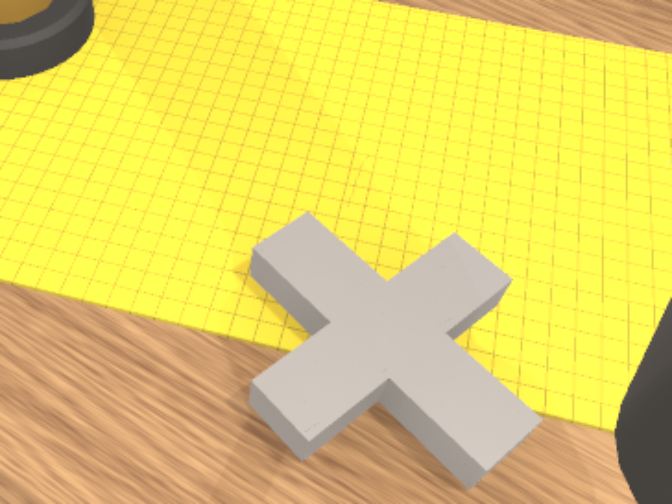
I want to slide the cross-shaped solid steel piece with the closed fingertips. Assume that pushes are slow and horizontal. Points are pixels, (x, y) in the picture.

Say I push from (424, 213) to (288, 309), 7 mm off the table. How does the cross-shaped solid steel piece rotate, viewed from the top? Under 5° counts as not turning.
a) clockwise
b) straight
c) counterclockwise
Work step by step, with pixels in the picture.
In the picture, it goes mostly left.
The center of mass is at (382, 340). Projected to the push's height, it's at (381, 344).
The push's line passes above the center of mass.
Pushing left, above the center of mass, turns it counterclockwise.
Answer: c
